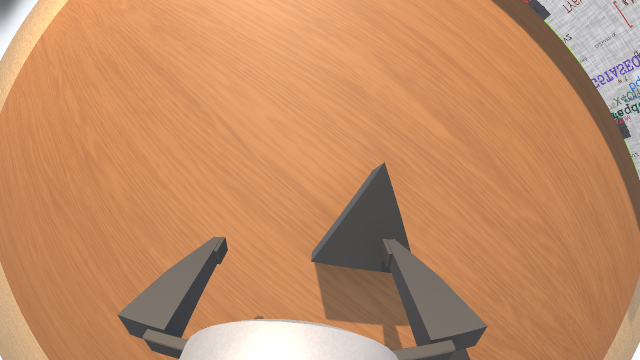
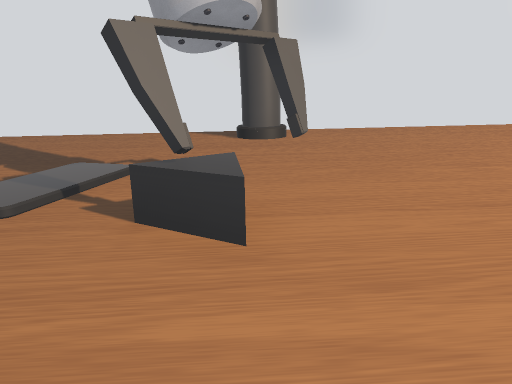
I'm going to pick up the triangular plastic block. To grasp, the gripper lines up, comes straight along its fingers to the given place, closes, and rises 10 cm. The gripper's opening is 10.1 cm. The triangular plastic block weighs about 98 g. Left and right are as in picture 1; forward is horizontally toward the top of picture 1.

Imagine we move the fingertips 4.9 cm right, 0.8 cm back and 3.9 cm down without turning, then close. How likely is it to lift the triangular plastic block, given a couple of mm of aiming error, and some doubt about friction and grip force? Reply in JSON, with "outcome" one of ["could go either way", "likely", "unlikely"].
{"outcome": "likely"}

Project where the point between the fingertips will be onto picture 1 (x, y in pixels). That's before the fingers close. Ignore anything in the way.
(367, 247)

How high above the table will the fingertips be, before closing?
0.7 cm

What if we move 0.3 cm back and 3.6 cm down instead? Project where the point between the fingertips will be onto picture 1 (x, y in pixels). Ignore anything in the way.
(305, 243)

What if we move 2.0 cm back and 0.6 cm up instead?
(302, 279)
